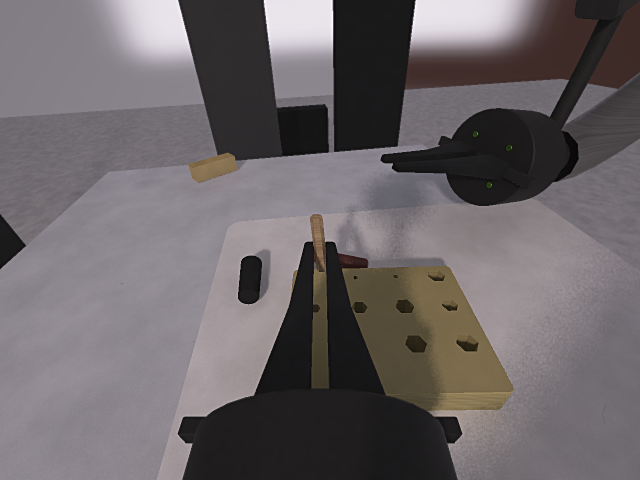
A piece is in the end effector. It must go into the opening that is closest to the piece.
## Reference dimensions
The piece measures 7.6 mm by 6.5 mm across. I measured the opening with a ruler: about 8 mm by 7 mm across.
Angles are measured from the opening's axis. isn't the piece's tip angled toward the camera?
yes

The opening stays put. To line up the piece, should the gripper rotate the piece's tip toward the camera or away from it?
Rotate the tip 5° away from the camera.

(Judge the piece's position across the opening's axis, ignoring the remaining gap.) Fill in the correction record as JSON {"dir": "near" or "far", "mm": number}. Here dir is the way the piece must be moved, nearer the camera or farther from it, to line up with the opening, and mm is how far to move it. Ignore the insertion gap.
{"dir": "near", "mm": 4.8}

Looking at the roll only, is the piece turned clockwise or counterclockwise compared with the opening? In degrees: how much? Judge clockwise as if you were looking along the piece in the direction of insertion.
Can't tell exactly from this view: probably between 23° clockwise and 5° counterclockwise. I'd look again from closer, or from another side.
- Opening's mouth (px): x=314, y=308
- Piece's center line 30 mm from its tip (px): x=317, y=229
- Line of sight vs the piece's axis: 52°
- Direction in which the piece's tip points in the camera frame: [0.10, 0.84, 0.53]
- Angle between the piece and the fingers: 97°
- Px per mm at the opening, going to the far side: 1.1
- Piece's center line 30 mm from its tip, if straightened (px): x=320, y=231
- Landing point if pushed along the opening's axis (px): x=323, y=302
